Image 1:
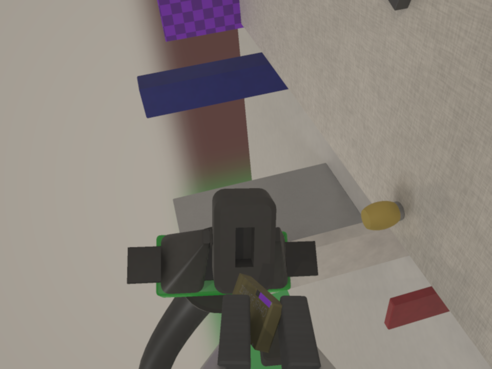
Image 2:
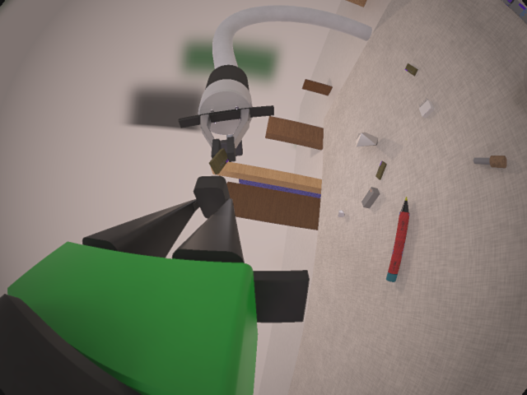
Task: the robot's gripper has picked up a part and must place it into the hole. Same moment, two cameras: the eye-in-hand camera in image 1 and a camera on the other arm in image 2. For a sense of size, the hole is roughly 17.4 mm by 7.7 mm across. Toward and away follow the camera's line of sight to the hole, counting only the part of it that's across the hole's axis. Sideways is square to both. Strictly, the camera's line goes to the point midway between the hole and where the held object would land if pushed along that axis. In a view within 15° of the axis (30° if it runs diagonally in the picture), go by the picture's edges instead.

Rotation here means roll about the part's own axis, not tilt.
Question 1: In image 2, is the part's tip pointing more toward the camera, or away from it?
toward

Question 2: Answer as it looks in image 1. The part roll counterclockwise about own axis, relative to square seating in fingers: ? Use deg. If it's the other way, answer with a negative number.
-19
